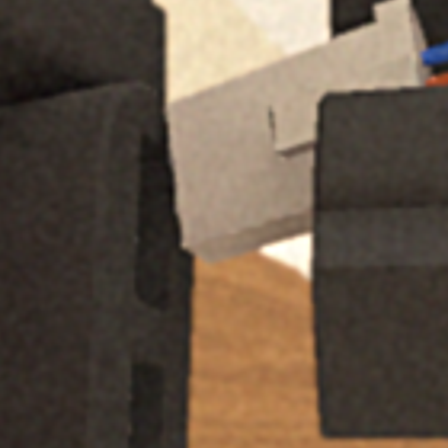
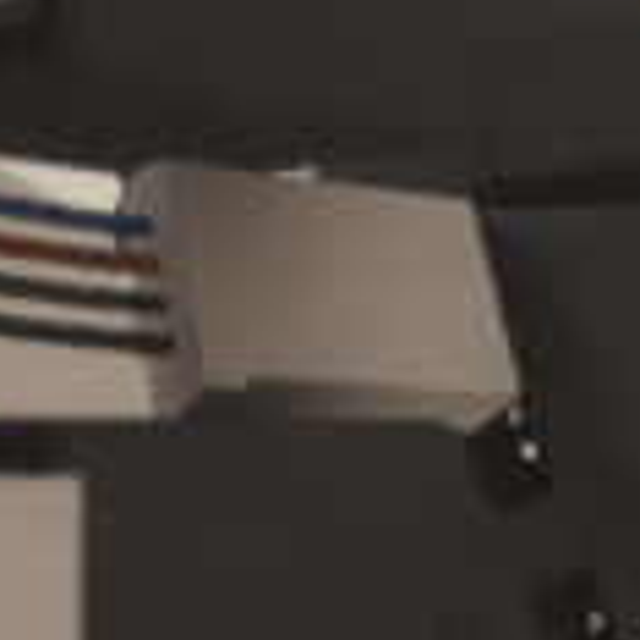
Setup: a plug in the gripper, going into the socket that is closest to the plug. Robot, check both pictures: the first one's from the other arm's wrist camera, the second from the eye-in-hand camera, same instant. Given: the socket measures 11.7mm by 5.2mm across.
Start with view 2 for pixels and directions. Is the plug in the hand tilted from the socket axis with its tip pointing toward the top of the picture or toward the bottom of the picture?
down

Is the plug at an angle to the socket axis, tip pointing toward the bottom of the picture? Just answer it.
yes

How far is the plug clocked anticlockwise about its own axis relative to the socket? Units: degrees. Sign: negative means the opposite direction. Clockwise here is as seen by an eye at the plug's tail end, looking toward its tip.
1

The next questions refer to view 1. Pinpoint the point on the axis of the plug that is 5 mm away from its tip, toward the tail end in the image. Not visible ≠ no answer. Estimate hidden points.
(249, 163)

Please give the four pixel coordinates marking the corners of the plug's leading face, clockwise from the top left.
(162, 101), (188, 126), (207, 267), (181, 249)

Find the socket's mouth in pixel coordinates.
(154, 224)

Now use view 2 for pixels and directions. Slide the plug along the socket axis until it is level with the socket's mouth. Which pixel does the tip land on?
(490, 314)

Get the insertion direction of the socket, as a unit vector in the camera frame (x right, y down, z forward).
[0.79, -0.09, 0.61]

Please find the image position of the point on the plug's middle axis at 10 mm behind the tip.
(303, 299)

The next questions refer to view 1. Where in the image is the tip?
(185, 185)

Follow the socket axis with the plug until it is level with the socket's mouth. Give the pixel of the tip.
(171, 187)

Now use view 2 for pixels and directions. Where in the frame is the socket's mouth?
(486, 400)

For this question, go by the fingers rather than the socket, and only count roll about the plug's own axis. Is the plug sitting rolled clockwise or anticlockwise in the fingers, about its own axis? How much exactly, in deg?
anticlockwise, 26 deg

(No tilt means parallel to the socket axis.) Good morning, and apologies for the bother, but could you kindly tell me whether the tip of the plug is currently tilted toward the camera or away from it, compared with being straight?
Toward

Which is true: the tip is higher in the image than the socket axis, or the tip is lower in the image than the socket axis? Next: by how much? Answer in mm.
higher, 4.3 mm

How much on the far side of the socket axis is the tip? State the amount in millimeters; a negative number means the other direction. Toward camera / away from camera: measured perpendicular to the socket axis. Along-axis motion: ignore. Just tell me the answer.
-1.0

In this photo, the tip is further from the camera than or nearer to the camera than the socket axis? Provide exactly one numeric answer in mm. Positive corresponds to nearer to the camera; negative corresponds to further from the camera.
1.0

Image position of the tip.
(474, 316)
